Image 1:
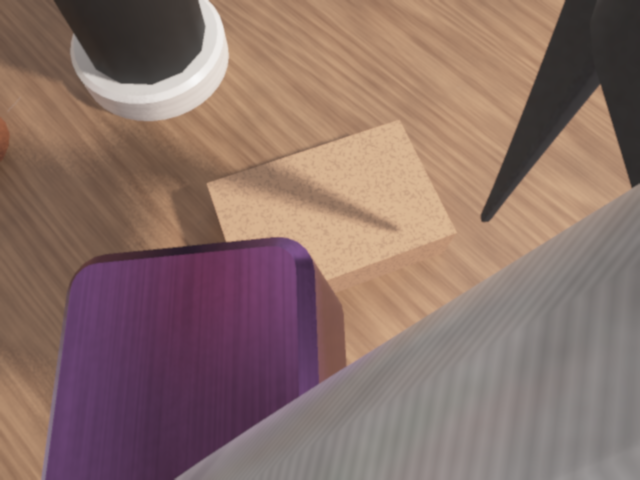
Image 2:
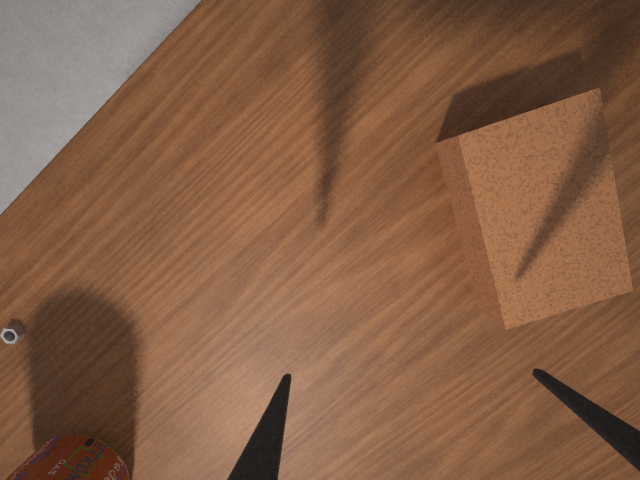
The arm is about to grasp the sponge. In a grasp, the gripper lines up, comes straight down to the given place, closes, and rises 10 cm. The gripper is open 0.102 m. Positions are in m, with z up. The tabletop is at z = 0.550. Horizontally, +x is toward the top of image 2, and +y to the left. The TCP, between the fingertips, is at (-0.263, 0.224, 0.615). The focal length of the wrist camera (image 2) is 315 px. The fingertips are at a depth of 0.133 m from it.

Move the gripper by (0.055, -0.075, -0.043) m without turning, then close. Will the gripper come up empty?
No

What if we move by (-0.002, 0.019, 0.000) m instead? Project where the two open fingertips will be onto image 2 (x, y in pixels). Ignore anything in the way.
(247, 382) and (488, 377)

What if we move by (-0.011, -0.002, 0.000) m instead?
(295, 401) and (533, 396)
